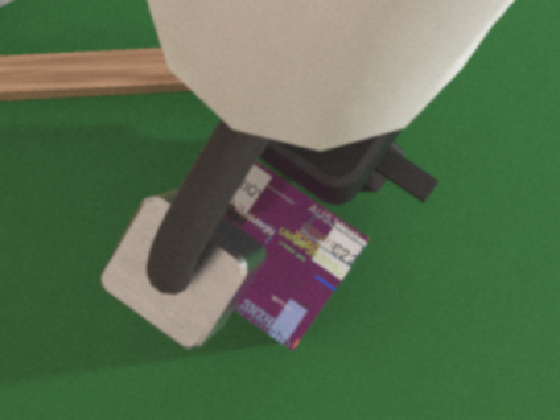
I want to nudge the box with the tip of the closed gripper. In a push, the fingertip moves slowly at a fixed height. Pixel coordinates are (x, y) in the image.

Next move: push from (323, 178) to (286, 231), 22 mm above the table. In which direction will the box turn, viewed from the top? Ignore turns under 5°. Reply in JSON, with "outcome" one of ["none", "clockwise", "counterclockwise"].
{"outcome": "none"}
